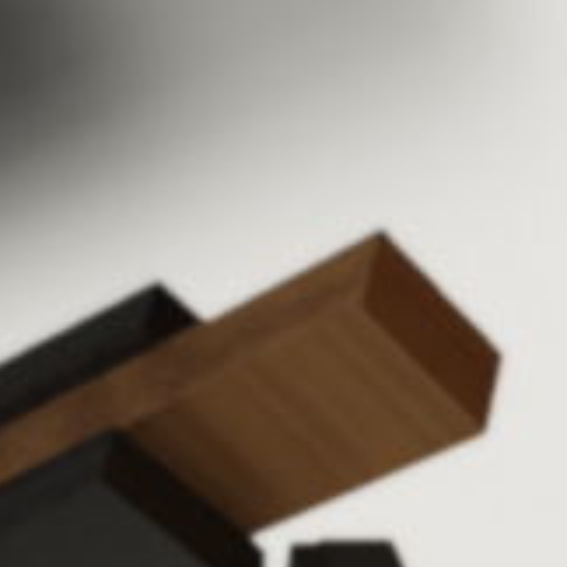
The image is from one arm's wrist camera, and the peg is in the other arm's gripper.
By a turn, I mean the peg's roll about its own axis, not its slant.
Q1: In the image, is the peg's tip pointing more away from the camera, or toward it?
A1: toward
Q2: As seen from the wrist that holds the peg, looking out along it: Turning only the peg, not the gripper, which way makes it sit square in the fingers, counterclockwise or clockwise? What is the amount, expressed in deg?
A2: clockwise, 4°
